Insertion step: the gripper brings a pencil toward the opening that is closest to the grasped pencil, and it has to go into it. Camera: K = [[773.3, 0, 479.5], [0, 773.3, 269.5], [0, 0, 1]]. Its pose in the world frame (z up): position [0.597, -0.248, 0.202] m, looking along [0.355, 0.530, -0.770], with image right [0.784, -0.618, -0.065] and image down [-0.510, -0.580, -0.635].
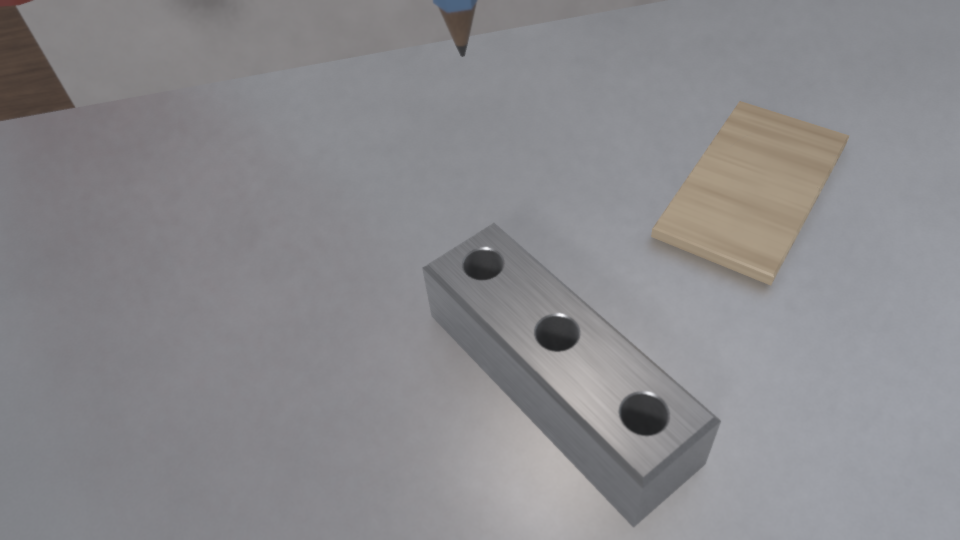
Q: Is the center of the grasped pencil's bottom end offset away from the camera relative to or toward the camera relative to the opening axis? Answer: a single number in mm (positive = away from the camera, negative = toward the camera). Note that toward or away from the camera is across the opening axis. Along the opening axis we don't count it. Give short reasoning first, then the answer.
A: Leading end at (462, 55), opening at (483, 263)
Gap along the axis ≈ 73.0 mm
Pushed straight in, it lands at (482, 264)
Its miss has a component of 0.6 px toward the camera
Scale that way ≈ 2.58 px/mm
Offset = 0.6 / 2.58 = 0.2 mm
So: -0.2
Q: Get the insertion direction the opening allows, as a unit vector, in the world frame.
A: [0.00, 0.00, -1.00]
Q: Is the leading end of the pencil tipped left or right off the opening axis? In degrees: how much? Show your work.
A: Leading end at (462, 55)
10 mm back along its center line: (458, 15)
If it were straight, that would be at (458, 15)
The difference has a component of 0.3 px left
At about 4.68 px/mm, that's 0.3 / 4.68 = 0.1 mm
Its top leans asin(0.1 / 10) = 1° that way, so its leading end points right
So: Right, 1 degree
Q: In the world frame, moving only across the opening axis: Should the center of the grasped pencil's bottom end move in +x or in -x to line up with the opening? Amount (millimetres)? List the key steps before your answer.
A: Move right ≈ 0.1 mm, along [0.83, -0.56, 0.00]
Move away from the camera ≈ 0.2 mm, along [0.56, 0.83, 0.00]
x: 0.1 × 0.83 + 0.2 × 0.56 = 0.2 mm
So: +x, 0.2 mm
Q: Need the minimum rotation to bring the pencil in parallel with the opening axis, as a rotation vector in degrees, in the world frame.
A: [0, 0, 0]
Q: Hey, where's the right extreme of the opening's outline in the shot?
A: (503, 261)
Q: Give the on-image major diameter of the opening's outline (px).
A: 40 px
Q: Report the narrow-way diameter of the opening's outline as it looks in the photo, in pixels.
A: 30 px
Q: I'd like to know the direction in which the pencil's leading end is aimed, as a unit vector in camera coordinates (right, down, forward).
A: [0.07, 0.64, 0.77]
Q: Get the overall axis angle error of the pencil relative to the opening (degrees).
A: 0 degrees
